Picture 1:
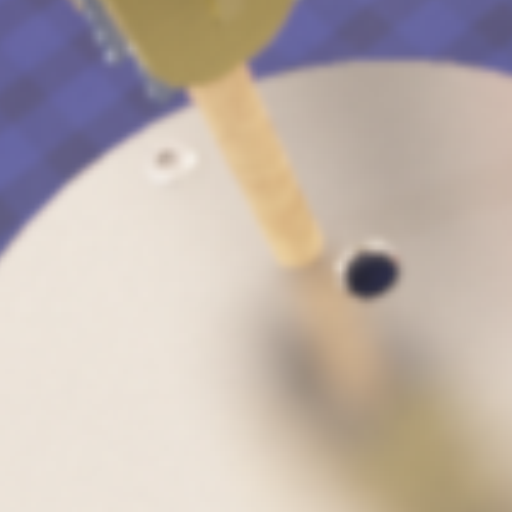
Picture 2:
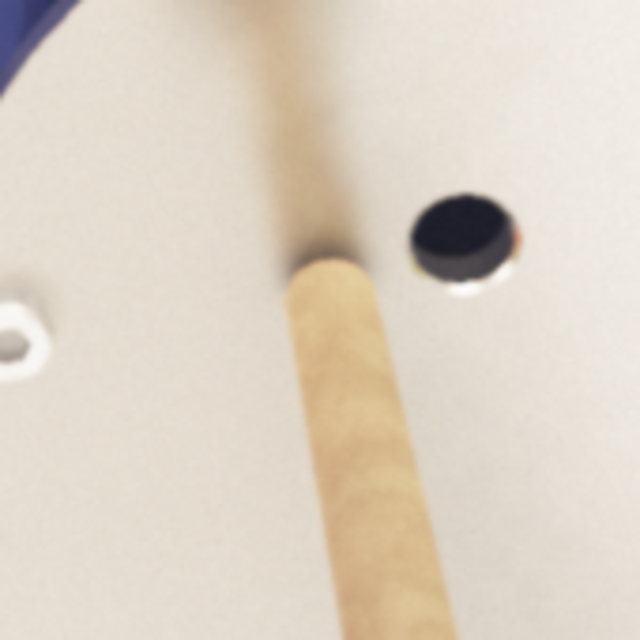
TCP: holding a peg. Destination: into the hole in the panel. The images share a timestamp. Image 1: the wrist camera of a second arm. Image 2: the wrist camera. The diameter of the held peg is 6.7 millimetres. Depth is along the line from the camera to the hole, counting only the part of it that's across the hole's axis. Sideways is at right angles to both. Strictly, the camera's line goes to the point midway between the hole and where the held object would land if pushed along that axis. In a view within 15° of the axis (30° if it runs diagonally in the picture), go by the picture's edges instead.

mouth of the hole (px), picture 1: (369, 271)
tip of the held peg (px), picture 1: (297, 244)
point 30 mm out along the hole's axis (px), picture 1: (322, 156)
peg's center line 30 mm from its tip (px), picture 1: (240, 125)
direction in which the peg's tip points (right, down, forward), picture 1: [0.09, 0.54, 0.84]
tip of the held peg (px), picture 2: (330, 300)
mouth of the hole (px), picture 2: (464, 243)
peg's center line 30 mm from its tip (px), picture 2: (392, 601)
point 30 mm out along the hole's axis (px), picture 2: (554, 532)
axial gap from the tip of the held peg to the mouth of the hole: 0.001 m
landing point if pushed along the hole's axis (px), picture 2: (328, 290)
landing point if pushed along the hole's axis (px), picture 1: (299, 248)
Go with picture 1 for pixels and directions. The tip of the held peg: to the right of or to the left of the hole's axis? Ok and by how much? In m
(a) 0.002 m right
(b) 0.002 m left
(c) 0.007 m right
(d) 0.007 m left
d
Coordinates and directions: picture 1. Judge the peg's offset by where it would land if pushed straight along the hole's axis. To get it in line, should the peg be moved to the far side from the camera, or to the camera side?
To the camera side, 8 mm.
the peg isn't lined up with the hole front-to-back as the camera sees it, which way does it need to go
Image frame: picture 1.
forward, toward the camera
